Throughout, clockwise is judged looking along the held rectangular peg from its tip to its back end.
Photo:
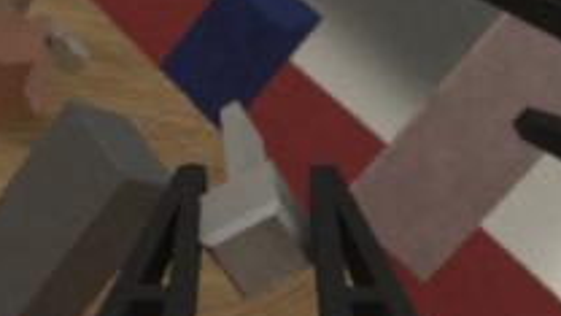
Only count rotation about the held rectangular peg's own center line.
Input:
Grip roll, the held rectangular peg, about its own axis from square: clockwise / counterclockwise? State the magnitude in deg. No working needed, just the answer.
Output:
Clockwise, 29.9°
